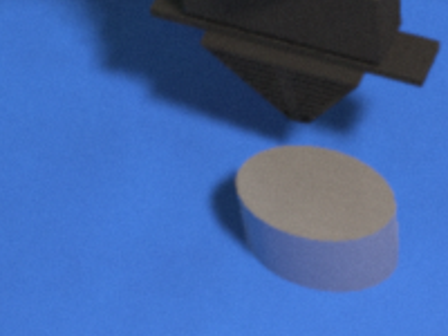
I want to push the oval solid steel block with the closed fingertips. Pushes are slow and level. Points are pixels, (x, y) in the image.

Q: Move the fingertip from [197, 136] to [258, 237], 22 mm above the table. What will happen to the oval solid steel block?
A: It slides, and turns counterclockwise by about 40° (seen from above).
